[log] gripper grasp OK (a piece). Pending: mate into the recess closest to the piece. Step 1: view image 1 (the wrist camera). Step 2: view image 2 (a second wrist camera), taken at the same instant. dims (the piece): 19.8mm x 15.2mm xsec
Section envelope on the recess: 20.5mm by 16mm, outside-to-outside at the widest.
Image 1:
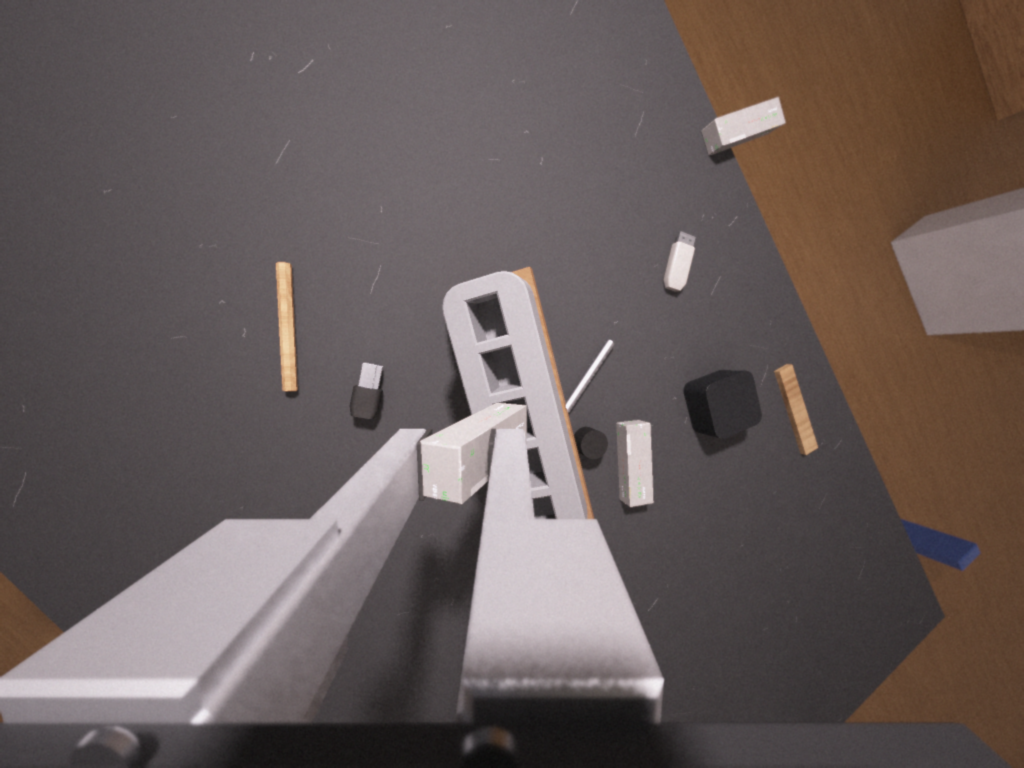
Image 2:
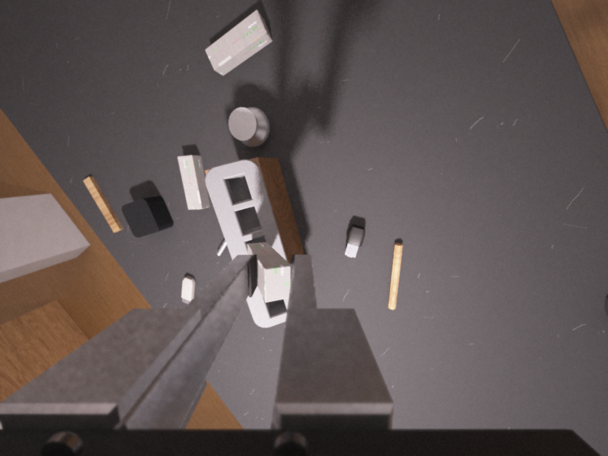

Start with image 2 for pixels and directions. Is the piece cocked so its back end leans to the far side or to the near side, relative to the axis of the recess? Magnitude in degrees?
Near side, 1°

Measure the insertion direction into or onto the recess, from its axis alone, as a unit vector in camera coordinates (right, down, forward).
[-0.18, -0.17, 0.97]

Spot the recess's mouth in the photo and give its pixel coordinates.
[258, 250]

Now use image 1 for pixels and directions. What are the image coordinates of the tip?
[511, 424]

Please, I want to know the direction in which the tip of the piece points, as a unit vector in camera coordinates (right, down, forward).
[0.38, -0.16, 0.91]

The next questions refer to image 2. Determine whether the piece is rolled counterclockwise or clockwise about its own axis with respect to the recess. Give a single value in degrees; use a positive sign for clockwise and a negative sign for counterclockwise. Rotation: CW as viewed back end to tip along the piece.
15

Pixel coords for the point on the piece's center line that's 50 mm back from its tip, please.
[272, 276]

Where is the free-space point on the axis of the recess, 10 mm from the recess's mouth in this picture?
[258, 253]

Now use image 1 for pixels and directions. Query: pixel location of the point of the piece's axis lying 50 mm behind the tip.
[459, 460]

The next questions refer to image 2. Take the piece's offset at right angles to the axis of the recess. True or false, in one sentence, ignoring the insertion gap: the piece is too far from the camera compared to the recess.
True, it is too far from the camera.

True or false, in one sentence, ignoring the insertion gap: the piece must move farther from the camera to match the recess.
False, it must not move farther from the camera.

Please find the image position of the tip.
[257, 254]

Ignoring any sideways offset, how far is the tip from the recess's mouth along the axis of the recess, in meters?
0.0087 m

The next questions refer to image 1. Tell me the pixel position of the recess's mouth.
[513, 421]

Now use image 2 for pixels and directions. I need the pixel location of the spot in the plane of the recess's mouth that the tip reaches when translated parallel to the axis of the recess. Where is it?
[257, 251]

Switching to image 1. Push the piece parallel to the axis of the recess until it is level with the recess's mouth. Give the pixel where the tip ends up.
[515, 419]

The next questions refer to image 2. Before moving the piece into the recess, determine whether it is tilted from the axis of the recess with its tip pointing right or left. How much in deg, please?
Left, 12°

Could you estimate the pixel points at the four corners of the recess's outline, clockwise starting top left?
[245, 241], [263, 236], [270, 258], [252, 264]

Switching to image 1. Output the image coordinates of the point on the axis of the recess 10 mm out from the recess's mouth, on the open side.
[510, 427]
